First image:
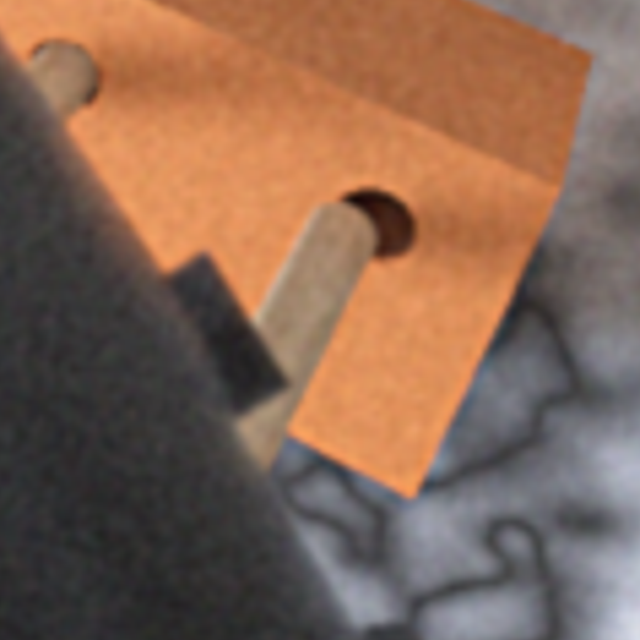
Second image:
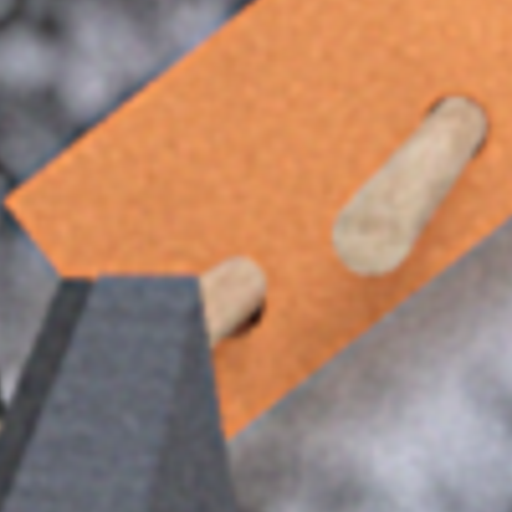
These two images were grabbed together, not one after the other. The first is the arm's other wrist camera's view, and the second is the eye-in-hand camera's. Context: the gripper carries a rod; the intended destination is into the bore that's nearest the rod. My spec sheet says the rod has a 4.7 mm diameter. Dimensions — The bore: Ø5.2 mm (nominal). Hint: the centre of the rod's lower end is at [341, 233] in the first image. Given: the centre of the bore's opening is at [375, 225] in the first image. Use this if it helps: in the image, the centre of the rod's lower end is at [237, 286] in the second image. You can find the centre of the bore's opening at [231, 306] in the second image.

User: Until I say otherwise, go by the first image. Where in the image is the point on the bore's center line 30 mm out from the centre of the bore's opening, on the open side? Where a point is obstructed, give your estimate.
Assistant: [268, 485]
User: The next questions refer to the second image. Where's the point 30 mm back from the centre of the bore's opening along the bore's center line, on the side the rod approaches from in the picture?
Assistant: [117, 424]
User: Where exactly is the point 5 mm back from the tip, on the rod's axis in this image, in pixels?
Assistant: [221, 298]
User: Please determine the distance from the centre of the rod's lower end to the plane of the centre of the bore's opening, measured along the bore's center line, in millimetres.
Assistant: 1.1
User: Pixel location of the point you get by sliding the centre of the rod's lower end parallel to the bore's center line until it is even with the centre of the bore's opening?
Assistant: [240, 283]
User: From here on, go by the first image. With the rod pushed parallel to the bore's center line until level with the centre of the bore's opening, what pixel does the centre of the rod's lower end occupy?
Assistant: [345, 225]
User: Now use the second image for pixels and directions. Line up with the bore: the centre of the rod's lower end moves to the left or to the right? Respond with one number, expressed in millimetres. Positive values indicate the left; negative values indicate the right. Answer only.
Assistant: 0.8
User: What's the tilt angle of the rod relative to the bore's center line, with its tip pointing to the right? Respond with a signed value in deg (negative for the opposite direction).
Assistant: 0
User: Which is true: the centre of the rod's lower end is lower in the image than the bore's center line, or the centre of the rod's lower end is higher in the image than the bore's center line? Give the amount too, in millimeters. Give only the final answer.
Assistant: 1.9 mm higher
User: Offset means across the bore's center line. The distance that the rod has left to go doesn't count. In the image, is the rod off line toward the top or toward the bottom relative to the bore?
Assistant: Toward the top
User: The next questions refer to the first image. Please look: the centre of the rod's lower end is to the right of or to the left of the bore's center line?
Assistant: Left
